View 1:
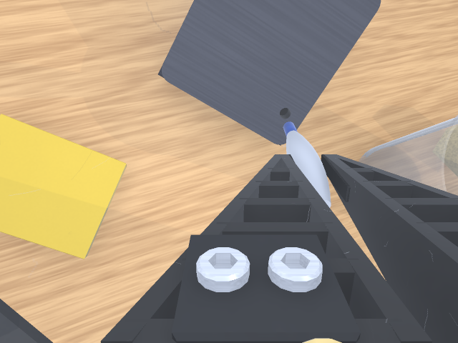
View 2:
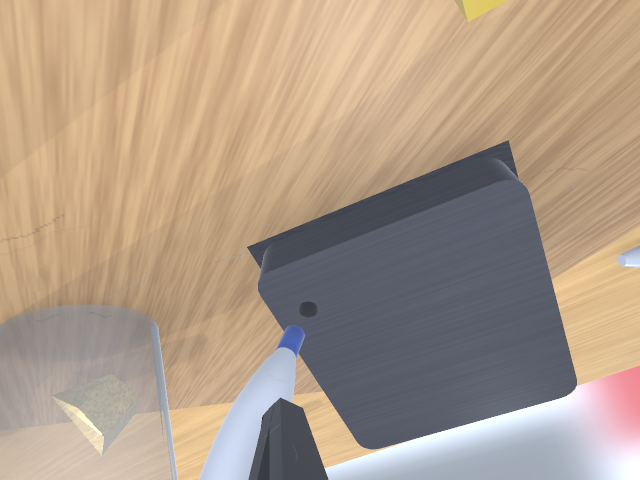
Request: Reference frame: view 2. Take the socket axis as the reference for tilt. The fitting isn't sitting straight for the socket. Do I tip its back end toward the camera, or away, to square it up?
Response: Away
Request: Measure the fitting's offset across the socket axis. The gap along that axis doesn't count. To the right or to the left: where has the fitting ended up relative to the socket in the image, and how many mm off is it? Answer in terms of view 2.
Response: To the left, 3 mm
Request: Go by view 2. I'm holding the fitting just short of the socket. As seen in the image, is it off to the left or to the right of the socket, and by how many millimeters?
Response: To the left, 3 mm
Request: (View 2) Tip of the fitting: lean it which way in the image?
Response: Left
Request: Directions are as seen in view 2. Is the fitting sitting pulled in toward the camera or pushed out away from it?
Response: Pulled in toward the camera, 2 mm.
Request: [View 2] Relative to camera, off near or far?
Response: Near
